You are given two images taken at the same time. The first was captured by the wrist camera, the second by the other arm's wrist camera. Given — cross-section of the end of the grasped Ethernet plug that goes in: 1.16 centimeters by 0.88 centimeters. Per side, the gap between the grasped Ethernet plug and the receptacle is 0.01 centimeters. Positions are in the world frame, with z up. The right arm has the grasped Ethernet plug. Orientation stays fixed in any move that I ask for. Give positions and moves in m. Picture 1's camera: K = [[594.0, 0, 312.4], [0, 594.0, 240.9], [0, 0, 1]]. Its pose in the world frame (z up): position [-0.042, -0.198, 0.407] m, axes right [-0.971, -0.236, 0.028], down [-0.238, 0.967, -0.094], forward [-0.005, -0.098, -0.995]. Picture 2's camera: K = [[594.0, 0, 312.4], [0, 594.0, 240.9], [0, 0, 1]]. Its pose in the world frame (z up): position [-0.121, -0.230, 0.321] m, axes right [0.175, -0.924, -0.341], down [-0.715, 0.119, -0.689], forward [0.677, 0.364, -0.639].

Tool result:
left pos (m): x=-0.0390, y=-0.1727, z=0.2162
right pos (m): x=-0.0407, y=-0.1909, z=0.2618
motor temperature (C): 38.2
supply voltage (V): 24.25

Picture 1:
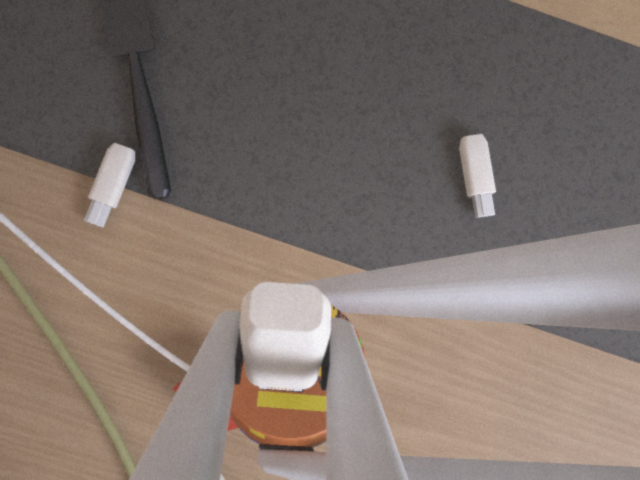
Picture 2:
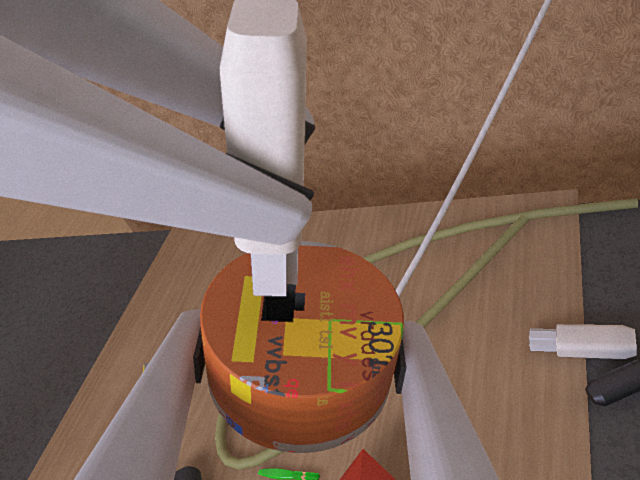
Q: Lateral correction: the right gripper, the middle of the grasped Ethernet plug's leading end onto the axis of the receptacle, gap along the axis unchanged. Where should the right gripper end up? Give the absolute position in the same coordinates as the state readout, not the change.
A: x=-0.0409, y=-0.1925, z=0.2612
